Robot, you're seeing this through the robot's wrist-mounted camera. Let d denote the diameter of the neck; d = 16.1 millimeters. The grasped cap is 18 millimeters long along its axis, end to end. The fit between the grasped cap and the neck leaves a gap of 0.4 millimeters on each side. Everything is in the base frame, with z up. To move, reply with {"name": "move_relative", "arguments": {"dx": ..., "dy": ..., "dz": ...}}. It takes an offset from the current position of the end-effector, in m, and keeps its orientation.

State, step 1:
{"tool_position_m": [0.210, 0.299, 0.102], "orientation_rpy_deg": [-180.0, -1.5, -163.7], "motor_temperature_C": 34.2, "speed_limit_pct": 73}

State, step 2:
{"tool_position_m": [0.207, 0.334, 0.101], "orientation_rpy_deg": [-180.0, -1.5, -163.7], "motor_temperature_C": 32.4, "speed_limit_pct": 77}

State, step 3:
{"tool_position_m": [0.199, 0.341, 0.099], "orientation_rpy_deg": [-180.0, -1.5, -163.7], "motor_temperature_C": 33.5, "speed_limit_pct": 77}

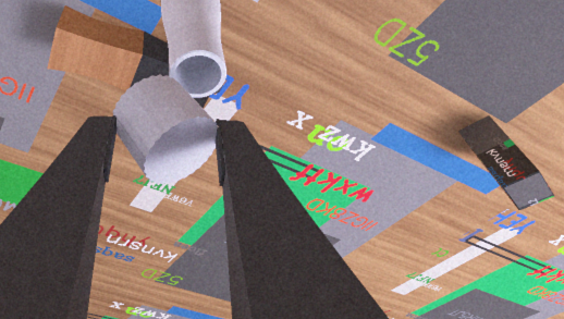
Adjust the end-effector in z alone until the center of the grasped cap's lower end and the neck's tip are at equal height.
{"name": "move_relative", "arguments": {"dx": 0.000, "dy": 0.000, "dz": -0.008}}
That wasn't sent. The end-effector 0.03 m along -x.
{"name": "move_relative", "arguments": {"dx": -0.030, "dy": 0.000, "dz": 0.000}}
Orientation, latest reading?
[-180.0, -1.5, -163.7]
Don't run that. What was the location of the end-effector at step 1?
[0.210, 0.299, 0.102]
